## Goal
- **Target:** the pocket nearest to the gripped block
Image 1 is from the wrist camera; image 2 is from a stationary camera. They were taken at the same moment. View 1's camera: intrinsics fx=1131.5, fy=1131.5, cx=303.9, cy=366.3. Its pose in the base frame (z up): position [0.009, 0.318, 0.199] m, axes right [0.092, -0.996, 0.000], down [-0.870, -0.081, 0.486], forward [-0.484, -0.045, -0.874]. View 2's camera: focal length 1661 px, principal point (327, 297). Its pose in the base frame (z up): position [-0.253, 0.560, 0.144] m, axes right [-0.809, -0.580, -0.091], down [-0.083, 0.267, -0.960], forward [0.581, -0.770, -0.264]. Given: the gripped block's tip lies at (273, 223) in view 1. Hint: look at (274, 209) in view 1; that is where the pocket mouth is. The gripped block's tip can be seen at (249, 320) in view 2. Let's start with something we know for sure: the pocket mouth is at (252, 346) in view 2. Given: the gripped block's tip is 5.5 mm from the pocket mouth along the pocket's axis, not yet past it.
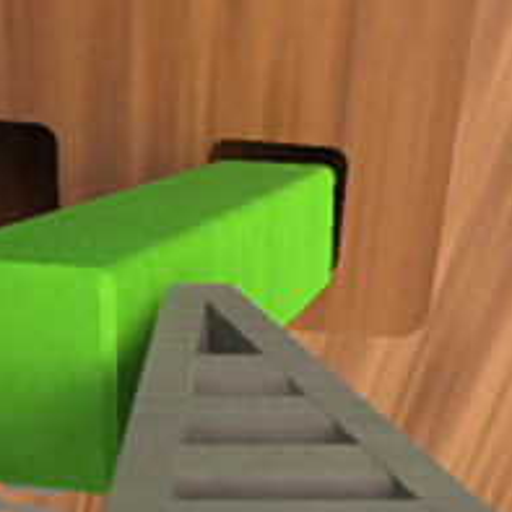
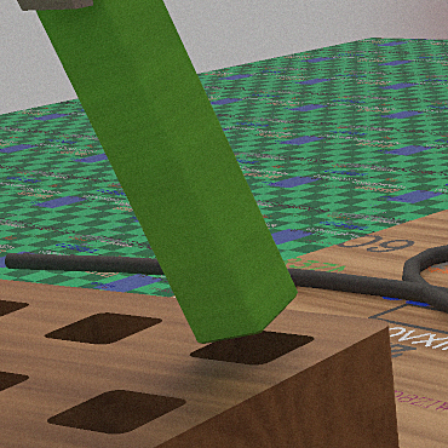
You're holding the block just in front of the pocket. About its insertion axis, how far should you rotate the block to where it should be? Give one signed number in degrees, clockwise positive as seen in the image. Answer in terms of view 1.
+5°
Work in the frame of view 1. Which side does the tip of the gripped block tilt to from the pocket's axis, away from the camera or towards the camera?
Away
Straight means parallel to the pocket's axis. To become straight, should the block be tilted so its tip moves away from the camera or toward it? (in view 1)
It should be tilted so its tip moves toward the camera.
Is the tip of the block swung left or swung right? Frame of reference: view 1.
It's swung right.
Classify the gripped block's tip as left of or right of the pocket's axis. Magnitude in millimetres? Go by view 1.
0 mm
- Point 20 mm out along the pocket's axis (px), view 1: (271, 266)
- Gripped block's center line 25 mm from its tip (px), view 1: (222, 253)
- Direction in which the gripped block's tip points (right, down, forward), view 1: [0.22, -0.26, 0.94]
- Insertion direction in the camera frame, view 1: [0.00, -0.49, 0.87]
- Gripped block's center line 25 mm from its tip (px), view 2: (196, 208)
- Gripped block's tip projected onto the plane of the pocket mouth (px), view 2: (252, 346)
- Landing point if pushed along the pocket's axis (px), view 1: (274, 209)
